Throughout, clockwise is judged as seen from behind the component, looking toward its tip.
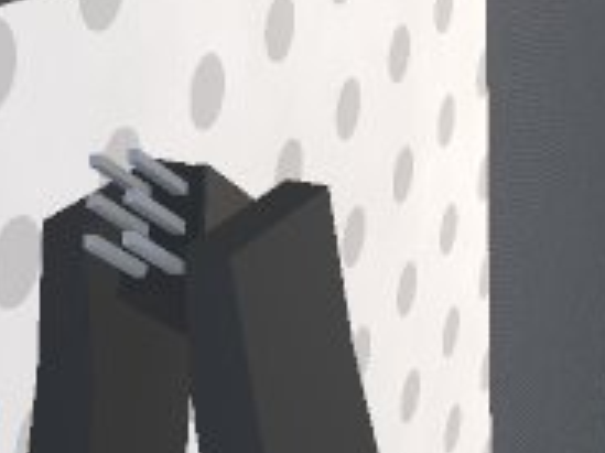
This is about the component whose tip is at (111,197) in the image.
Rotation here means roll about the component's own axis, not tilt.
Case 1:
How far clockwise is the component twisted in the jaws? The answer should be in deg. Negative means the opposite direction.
14
